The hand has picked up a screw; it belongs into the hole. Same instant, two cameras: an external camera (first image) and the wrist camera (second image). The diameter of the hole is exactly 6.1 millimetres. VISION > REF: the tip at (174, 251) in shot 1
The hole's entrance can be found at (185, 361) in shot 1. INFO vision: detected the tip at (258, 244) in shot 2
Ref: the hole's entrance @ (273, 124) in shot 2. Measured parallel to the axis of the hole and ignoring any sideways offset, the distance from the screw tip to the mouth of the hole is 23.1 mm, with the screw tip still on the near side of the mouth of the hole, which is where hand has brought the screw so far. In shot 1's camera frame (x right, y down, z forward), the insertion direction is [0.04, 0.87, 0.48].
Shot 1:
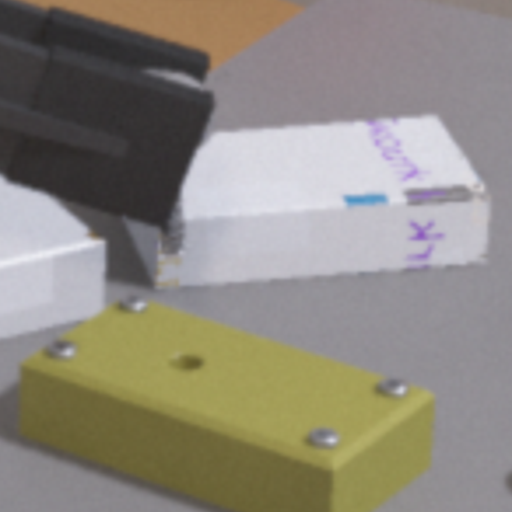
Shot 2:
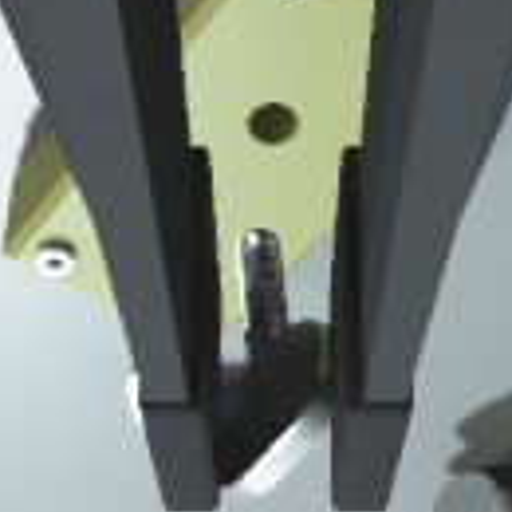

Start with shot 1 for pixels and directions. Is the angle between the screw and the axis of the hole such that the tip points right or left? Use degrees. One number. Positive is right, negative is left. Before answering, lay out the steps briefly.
Tip at (174, 251)
30 mm back along its center line: (159, 92)
If it were straight, that would be at (178, 95)
The difference has a component of 19.9 px left
At about 5.84 px/mm, that's 19.9 / 5.84 = 3.4 mm
Its back end leans asin(3.4 / 30) = 7° that way, so its tip points right
So: 7
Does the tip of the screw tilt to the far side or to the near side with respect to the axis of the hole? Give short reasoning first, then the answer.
If it were straight, the screw would be seen about 64° from end-on
It's seen about 68° from end-on
Its back end leans 68 - 64 = 4° to the far side, so its tip points to the near side
So: near side
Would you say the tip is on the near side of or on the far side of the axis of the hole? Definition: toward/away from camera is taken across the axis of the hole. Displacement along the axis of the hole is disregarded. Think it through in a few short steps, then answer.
Shot 1: tip at (174, 251), hole at (185, 361)
Shot 2: tip at (258, 244), hole at (273, 124)
Let g be the gap along the axis, d the offset away from shot 1's camera, and s the offset to the right in shot 1
s ≈ -2.5 mm
In shot 1 it looks 19.6 mm out along the axis: 0.88 g + 0.47 d = 19.6
In shot 2 it looks -1.7 mm across the axis (right is positive): 1.0 d - 0.05 s = -1.7
Solving: g = 23.2 mm, d = -1.8 mm
So: near side
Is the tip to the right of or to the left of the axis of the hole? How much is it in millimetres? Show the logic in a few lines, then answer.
Tip at (174, 251), hole at (185, 361)
Gap along the axis ≈ 23.1 mm
Pushed straight in, it lands at (171, 366)
Its miss has a component of 14.2 px left
Scale that way ≈ 5.61 px/mm
Offset = 14.2 / 5.61 = 2.5 mm
So: left, 2.5 mm
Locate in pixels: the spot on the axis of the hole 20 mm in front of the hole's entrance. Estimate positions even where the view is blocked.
(188, 262)
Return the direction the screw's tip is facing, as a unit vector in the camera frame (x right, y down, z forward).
[0.14, 0.90, 0.41]
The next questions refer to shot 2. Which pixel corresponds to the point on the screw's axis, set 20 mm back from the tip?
(270, 366)
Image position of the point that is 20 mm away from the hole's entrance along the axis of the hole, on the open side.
(273, 241)
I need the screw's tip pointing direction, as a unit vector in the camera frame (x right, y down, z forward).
[-0.07, -0.75, 0.66]
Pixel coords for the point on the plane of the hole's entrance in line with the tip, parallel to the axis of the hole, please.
(259, 107)
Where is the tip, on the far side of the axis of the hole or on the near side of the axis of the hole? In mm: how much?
near side, 2.6 mm
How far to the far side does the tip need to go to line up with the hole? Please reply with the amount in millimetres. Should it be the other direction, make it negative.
2.6
